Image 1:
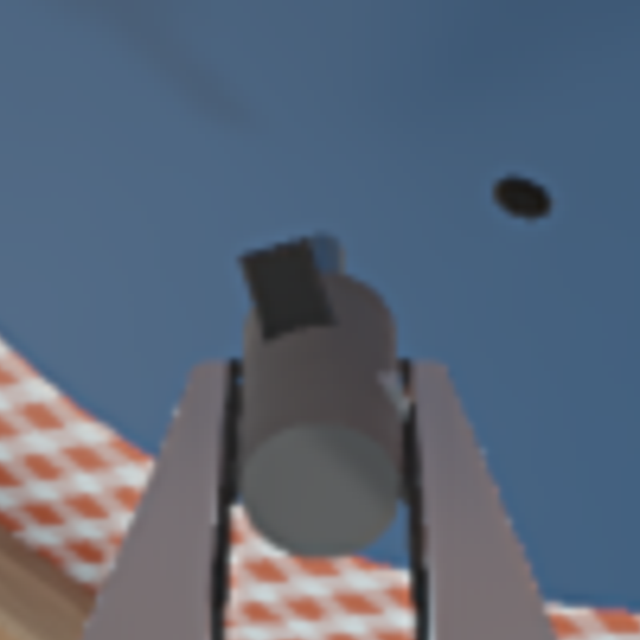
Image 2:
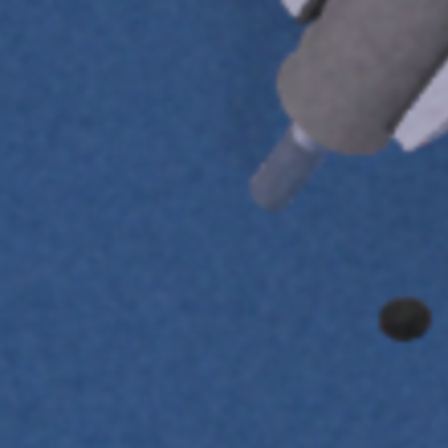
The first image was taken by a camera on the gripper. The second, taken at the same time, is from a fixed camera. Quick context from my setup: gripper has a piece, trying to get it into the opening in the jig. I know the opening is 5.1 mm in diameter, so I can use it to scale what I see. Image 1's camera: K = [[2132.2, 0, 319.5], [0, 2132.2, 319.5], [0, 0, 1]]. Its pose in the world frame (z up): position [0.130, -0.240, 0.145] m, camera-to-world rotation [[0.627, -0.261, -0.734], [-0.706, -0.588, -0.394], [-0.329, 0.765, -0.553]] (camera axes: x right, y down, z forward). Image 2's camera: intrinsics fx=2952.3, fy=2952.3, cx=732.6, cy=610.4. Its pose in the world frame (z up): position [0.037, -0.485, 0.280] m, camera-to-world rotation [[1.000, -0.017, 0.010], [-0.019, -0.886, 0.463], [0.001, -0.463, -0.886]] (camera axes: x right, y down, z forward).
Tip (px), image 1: x=320, y=255
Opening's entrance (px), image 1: x=522, y=198
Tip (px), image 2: x=269, y=193
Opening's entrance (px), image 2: x=405, y=319
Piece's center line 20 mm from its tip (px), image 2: x=357, y=74
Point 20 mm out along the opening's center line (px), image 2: x=384, y=203
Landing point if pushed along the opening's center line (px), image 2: x=281, y=246
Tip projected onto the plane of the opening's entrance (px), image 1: x=353, y=179

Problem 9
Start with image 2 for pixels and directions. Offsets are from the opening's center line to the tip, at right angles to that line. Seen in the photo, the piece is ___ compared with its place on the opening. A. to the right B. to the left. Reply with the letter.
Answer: B

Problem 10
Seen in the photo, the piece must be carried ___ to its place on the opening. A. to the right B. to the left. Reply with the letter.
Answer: A

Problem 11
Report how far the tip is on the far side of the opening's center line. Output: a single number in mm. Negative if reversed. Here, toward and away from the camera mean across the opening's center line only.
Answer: 11.7

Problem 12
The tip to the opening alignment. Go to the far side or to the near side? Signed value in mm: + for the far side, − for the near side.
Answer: -11.7

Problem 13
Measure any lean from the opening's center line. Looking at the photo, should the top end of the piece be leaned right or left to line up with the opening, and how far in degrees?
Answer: Left, 32°

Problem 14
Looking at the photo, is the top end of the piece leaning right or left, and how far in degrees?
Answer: Right, 32°

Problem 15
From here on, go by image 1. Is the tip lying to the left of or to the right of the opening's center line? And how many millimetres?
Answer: 14.4 mm left

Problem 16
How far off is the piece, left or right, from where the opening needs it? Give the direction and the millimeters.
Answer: 14.4 mm left
